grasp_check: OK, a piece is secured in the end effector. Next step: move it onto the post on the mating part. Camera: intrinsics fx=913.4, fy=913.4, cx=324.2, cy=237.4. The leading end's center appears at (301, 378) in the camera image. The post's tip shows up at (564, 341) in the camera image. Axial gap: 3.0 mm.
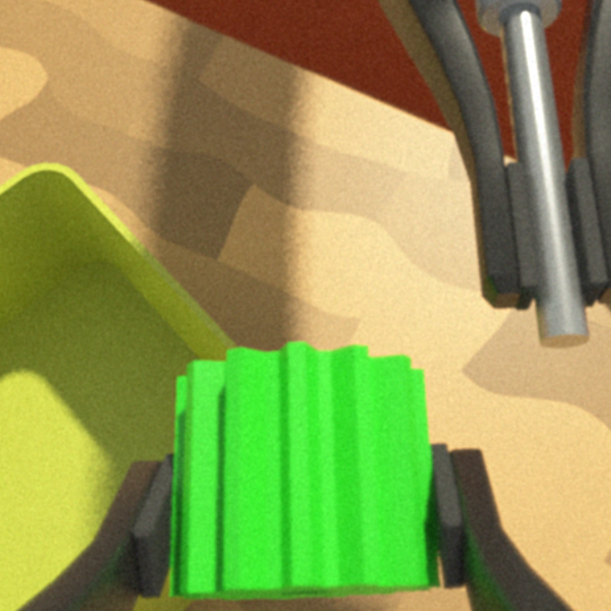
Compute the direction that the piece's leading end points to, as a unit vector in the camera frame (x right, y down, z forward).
[-0.03, -0.91, 0.40]
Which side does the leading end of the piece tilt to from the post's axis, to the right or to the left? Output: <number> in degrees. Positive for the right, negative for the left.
-0.2
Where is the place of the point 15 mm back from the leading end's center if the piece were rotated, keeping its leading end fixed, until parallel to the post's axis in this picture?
(303, 508)
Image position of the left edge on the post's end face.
(539, 343)
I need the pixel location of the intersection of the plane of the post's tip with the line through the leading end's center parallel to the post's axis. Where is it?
(301, 354)
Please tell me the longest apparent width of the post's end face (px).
51 px
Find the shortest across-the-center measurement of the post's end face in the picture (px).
14 px
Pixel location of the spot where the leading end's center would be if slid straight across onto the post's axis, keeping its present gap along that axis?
(568, 365)
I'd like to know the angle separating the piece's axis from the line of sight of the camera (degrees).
74.9°
